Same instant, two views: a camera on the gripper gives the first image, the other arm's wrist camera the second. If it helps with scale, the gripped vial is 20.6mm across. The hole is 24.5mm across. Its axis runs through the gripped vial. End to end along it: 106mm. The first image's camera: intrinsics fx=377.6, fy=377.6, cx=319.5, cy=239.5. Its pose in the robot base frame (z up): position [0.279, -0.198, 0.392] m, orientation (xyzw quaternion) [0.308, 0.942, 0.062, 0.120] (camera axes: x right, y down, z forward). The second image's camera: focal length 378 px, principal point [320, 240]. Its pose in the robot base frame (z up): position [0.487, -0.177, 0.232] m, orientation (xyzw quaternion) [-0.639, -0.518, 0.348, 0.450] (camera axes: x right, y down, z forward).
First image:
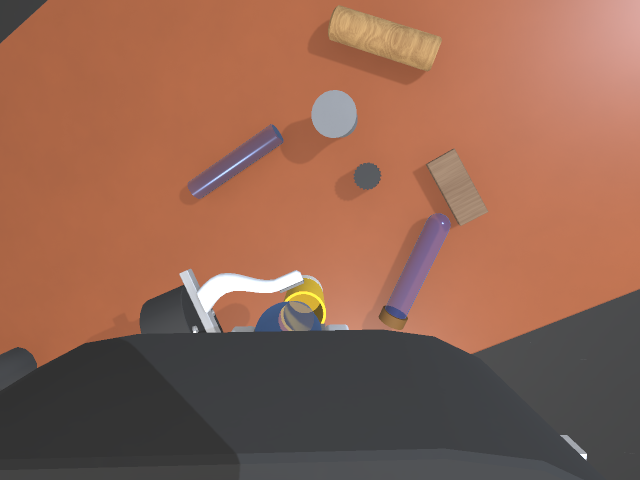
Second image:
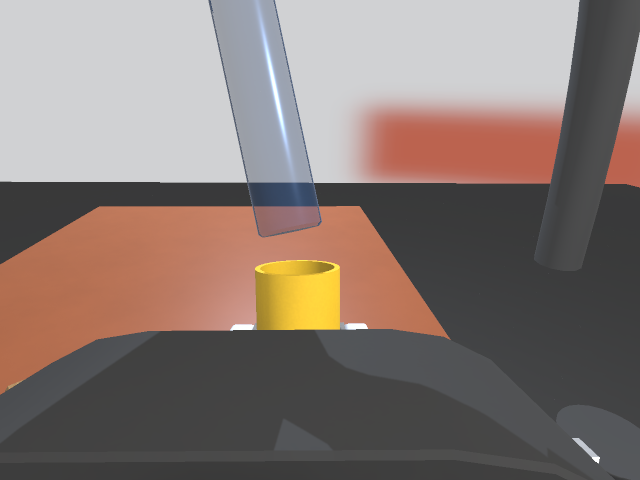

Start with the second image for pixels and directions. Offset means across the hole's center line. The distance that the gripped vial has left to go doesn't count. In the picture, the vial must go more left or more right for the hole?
More right

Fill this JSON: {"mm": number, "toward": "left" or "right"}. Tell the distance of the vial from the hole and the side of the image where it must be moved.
{"mm": 1.9, "toward": "right"}

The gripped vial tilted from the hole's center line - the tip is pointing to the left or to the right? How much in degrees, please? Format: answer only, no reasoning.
Right, 11.0°

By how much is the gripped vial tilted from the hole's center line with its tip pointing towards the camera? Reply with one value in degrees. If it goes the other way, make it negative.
6.9

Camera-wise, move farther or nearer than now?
Farther

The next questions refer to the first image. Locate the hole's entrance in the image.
[303, 313]

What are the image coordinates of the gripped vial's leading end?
[296, 319]

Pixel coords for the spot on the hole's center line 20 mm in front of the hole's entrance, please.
[302, 323]

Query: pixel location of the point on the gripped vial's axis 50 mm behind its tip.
[293, 324]

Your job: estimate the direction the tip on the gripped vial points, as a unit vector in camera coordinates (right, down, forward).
[-0.04, 0.16, 0.99]

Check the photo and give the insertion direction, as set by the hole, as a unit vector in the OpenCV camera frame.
[-0.02, -0.07, 1.00]

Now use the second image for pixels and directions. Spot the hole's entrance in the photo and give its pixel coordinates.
[297, 267]

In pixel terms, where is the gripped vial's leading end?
[291, 231]

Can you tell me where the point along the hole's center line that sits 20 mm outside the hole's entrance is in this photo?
[296, 206]

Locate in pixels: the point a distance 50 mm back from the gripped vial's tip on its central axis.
[258, 77]

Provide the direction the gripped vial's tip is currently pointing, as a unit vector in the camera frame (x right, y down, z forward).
[0.21, 0.98, 0.01]

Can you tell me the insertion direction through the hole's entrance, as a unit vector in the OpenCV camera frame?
[0.01, 0.99, 0.11]

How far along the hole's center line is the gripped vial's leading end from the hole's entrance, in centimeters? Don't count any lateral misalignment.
1.22 cm

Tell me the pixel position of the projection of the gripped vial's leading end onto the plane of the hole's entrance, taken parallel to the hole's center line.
[291, 269]

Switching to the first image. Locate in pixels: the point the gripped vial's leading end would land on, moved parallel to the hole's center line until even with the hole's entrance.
[297, 313]

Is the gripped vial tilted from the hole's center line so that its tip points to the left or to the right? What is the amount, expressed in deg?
Left, 0.9°
